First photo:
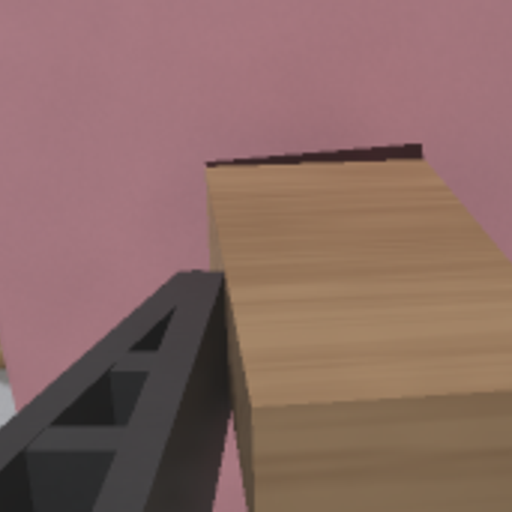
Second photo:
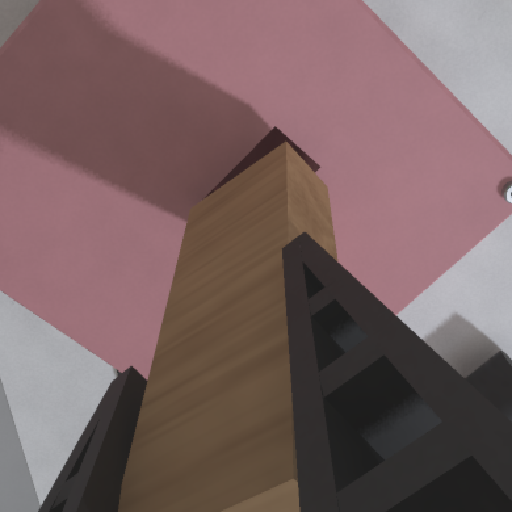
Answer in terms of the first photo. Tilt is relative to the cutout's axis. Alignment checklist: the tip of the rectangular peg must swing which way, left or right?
right

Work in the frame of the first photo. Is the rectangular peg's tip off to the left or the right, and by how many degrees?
The left, 11°

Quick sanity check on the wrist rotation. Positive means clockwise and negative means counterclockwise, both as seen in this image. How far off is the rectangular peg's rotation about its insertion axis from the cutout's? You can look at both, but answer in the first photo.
6°

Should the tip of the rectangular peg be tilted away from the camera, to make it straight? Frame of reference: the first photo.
No

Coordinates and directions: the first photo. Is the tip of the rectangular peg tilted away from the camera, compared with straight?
Yes

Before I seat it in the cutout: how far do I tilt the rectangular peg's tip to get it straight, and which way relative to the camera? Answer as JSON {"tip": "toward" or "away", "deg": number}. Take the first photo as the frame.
{"tip": "toward", "deg": 3}
